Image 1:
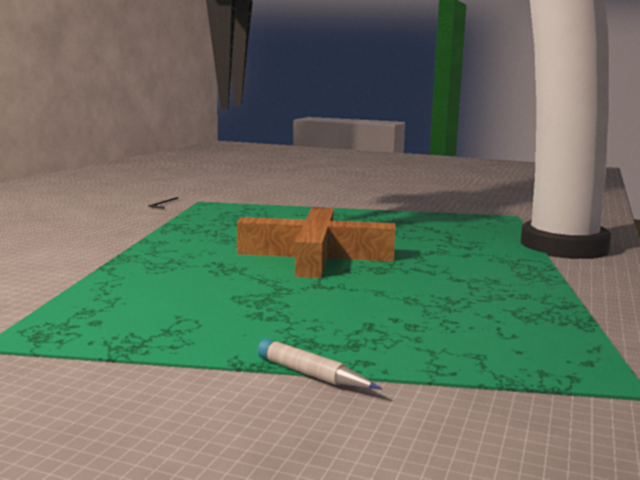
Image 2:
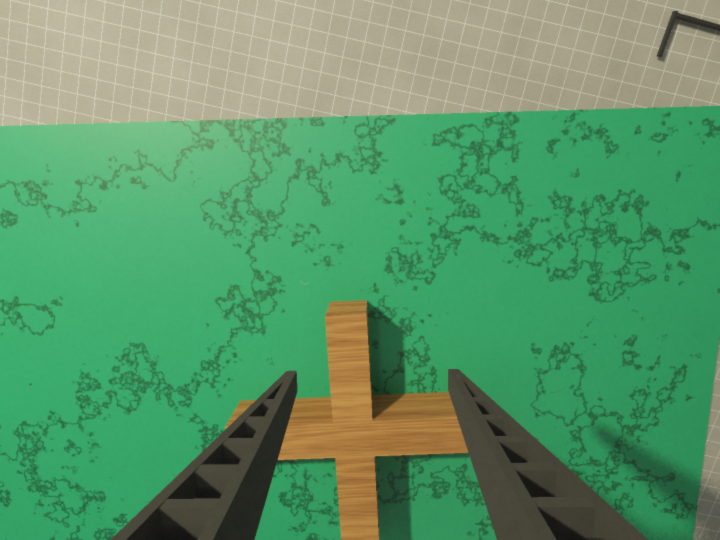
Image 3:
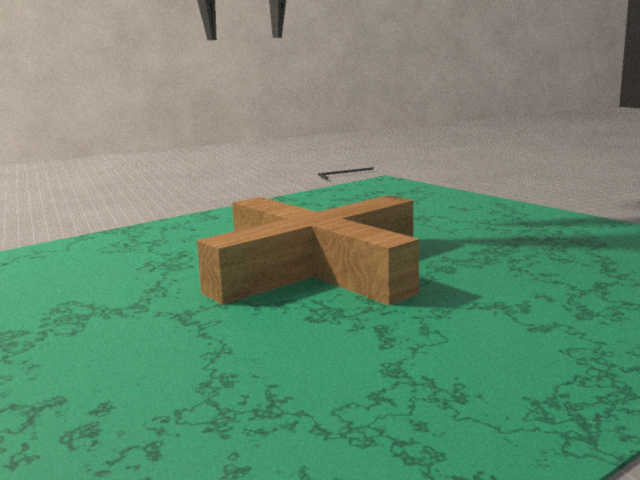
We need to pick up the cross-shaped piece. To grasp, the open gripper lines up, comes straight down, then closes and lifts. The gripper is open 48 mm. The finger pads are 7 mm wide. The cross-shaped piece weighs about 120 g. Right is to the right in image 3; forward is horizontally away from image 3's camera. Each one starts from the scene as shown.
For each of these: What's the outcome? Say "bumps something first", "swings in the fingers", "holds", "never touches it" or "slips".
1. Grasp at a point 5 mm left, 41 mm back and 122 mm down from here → bumps something first
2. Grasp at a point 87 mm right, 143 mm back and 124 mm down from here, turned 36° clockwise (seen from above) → slips
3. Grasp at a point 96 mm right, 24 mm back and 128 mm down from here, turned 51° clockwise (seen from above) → slips
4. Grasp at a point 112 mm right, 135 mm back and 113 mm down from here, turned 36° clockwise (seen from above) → bumps something first
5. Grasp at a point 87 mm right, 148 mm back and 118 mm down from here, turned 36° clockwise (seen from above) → never touches it
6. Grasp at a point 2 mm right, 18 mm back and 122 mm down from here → holds
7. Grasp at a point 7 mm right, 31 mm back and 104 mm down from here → never touches it
